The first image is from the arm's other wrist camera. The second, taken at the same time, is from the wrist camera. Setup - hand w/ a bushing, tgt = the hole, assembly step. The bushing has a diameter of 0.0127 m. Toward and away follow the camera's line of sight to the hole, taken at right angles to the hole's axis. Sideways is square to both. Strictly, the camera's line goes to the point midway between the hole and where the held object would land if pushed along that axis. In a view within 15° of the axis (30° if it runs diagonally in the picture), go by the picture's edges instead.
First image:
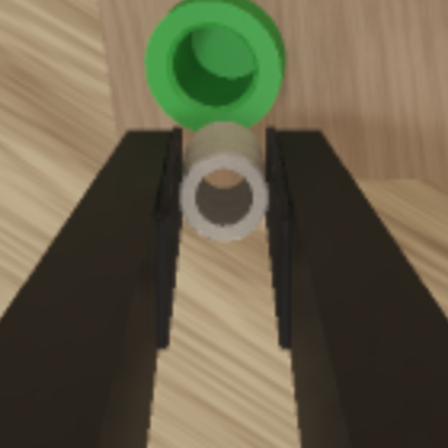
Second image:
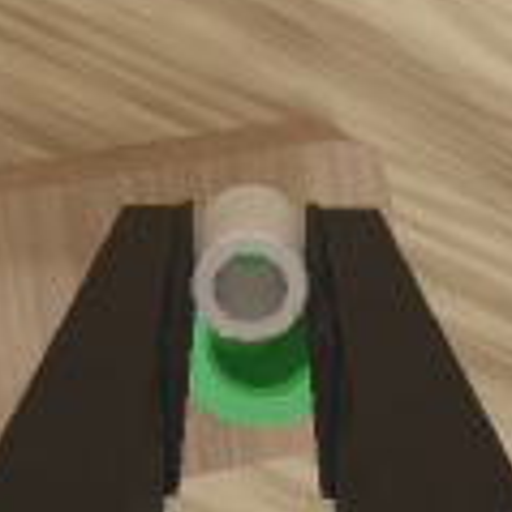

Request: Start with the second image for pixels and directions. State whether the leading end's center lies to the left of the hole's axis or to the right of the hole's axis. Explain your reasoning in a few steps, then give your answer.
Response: Leading end at [249, 235], hole at [265, 338]
Gap along the axis ≈ 2.8 mm
Pushed straight in, it lands at [245, 229]
Its miss has a component of 20.3 px to the left
Scale that way ≈ 8.0 px/mm
Offset = 20.3 / 8.0 = 2.5 mm
Answer: Left
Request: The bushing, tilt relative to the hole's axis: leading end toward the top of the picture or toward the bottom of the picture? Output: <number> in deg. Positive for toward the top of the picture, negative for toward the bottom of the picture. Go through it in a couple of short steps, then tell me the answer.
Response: Leading end at [249, 235]
10 mm back along its center line: [249, 267]
If it were straight, that would be at [267, 257]
The difference has a component of 10.3 px toward the bottom of the picture
At about 8.63 px/mm, that's 10.3 / 8.63 = 1.2 mm
Its tail end leans asin(1.2 / 10) = 7° that way, so its leading end points toward the top of the picture
Answer: +7
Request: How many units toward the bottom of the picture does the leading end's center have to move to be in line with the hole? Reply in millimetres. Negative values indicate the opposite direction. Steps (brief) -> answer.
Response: Leading end at [249, 235], hole at [265, 338]
Gap along the axis ≈ 2.8 mm
Pushed straight in, it lands at [245, 229]
Its miss has a component of 110.6 px toward the top of the picture
Scale that way ≈ 7.91 px/mm
Offset = 110.6 / 7.91 = 14.0 mm
Answer: +14.0
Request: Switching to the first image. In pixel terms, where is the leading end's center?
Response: [224, 161]
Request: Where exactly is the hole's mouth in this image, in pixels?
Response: [211, 68]
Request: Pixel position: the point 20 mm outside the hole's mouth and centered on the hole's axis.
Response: [182, 117]
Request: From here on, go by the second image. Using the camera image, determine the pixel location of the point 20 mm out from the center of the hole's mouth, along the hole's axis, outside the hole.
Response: [303, 399]
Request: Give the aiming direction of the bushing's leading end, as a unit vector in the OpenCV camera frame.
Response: [0.02, -0.20, 0.98]
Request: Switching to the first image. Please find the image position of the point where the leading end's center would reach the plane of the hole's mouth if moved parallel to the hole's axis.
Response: [227, 154]
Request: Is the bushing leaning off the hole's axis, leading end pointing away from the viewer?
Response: Yes
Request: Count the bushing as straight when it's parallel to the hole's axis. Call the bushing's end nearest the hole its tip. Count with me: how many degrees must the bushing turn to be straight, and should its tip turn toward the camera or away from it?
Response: 11 degrees, toward the camera.
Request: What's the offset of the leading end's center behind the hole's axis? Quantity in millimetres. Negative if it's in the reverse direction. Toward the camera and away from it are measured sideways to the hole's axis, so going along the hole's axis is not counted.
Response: +11.4
